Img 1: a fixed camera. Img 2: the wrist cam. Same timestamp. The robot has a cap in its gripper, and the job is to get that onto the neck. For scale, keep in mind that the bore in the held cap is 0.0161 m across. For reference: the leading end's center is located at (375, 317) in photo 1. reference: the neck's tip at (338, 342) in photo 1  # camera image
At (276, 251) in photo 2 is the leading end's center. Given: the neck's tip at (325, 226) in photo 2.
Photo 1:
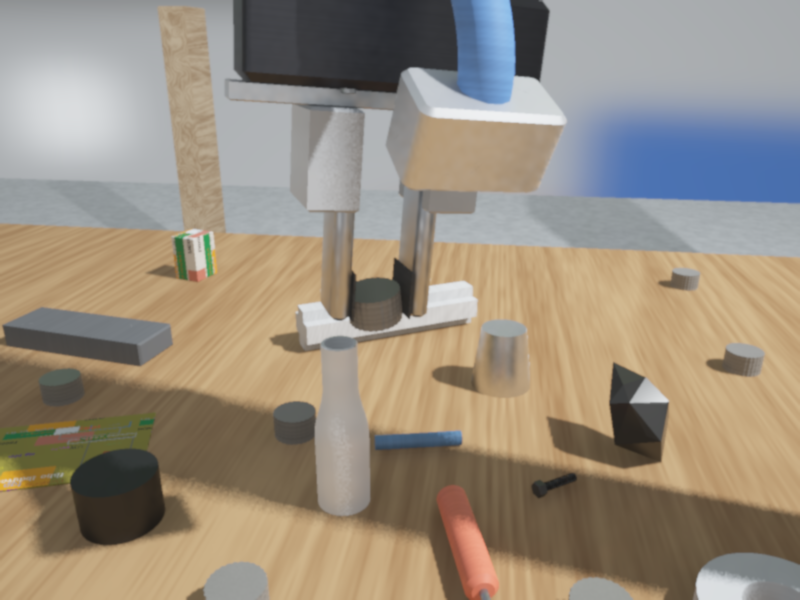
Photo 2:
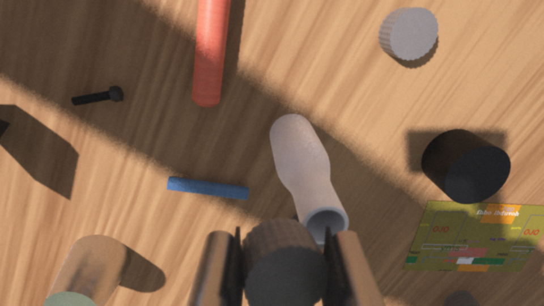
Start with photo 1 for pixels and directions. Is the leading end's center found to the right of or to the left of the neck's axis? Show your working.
Leading end at (375, 317), neck at (338, 342)
Gap along the axis ≈ 8.0 mm
Pushed straight on, it lands at (376, 336)
Its miss has a component of 37.2 px to the right
Scale that way ≈ 2.61 px/mm
Offset = 37.2 / 2.61 = 14.3 mm
Final answer: Right
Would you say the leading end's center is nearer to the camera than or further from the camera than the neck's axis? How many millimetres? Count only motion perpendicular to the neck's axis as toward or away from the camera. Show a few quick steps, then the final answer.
Photo 1: leading end at (375, 317), neck at (338, 342)
Photo 2: leading end at (276, 251), neck at (325, 226)
Let g be the gap along the axis, d the offset away from photo 1's camera, and s the offset to the right in photo 1
s ≈ 14.3 mm
In photo 1 it looks 9.0 mm out along the axis: 0.91 g + 0.41 d - 0.01 s = 9.0
In photo 2 it looks -14.4 mm across the axis (right is positive): -0.57 d - 0.82 s = -14.4
Solving: g = 7.9 mm, d = 4.7 mm
Final answer: 4.7 mm further
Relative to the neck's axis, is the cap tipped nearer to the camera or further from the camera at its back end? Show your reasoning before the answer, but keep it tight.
Leading end at (375, 317)
10 mm back along its center line: (373, 294)
If it were straight, that would be at (375, 293)
The difference has a component of 1.3 px nearer to the camera
At about 0.92 px/mm, that's 1.3 / 0.92 = 1.4 mm
Its back end leans asin(1.4 / 10) = 8° that way, so its leading end points further from the camera
Final answer: Nearer
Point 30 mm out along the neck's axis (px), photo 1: (336, 267)
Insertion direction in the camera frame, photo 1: [0.00, 0.93, 0.37]
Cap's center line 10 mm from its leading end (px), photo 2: (286, 277)
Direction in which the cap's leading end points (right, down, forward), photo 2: [-0.20, -0.32, 0.93]
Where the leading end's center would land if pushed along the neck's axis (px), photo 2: (274, 231)
